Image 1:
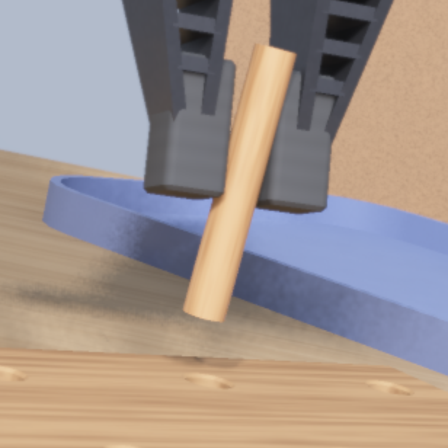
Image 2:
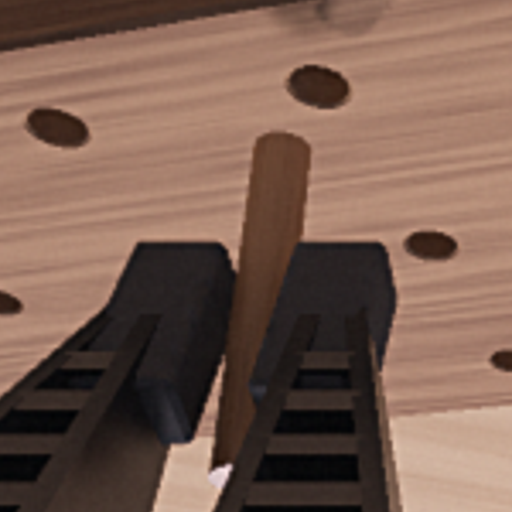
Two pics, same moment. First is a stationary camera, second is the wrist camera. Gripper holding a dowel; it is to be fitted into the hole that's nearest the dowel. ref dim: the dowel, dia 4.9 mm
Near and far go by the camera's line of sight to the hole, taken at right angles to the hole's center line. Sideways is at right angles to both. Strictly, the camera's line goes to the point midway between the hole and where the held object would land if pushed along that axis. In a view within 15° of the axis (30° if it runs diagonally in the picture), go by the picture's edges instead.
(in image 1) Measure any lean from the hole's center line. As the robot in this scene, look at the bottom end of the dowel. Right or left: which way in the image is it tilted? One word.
left

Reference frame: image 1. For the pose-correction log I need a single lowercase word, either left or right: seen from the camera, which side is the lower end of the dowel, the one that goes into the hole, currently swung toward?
left

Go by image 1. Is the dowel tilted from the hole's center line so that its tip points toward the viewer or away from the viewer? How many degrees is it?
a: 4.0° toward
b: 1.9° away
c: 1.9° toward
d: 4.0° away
c
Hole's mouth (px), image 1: (208, 380)
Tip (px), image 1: (203, 315)
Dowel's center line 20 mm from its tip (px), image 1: (250, 142)
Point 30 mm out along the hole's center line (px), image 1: (259, 118)
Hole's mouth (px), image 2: (319, 87)
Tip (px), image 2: (282, 148)
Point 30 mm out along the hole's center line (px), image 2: (257, 383)
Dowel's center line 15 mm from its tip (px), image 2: (265, 295)
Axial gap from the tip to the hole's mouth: 7 mm
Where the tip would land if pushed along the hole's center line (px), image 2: (296, 85)
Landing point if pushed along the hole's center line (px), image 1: (191, 378)
